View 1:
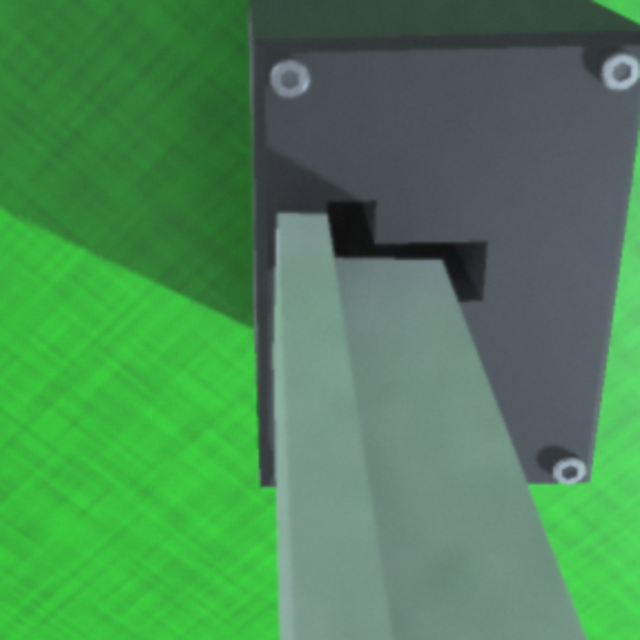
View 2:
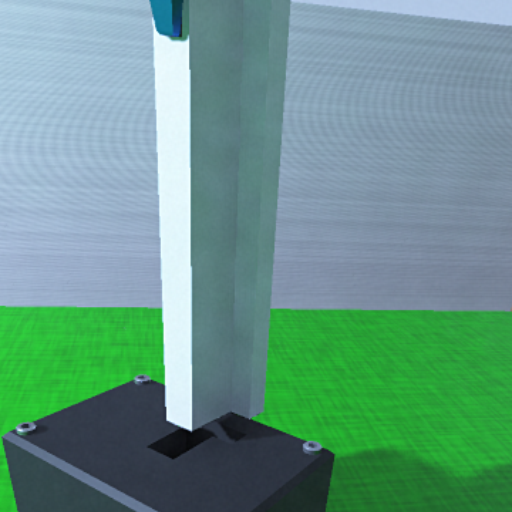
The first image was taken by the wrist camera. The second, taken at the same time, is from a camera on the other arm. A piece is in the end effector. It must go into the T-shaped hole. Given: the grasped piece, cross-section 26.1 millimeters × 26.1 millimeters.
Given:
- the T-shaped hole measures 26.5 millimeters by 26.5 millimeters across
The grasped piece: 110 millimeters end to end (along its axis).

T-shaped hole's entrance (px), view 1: (405, 273)
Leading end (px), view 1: (356, 284)
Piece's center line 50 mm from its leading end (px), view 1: (399, 508)
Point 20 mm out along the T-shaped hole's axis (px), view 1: (429, 336)
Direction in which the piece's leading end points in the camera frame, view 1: [0.04, -0.38, 0.92]
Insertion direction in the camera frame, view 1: [0.01, -0.35, 0.94]
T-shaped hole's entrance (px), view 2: (188, 436)
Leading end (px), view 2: (207, 415)
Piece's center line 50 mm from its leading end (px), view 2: (208, 252)
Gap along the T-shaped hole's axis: 4.3 mm
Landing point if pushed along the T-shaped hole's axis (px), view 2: (207, 426)
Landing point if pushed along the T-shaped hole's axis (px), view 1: (352, 272)

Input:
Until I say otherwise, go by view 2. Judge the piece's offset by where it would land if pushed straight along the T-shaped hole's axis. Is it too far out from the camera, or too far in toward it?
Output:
Too far out from the camera, 6.5 mm.

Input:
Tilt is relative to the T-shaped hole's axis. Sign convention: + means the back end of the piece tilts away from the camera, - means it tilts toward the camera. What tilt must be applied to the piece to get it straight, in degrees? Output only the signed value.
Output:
-2.3

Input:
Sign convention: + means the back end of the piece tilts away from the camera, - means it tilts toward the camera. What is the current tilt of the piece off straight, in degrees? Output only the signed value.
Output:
+2.3

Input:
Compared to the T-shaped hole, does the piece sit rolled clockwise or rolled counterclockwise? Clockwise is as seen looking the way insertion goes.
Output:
Clockwise

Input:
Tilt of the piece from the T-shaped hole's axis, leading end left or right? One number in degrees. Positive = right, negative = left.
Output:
0.4

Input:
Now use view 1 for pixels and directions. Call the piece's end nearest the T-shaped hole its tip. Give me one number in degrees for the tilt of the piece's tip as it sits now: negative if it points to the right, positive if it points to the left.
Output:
-2.0°

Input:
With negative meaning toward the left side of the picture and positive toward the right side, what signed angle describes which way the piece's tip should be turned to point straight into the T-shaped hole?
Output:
-2.0°
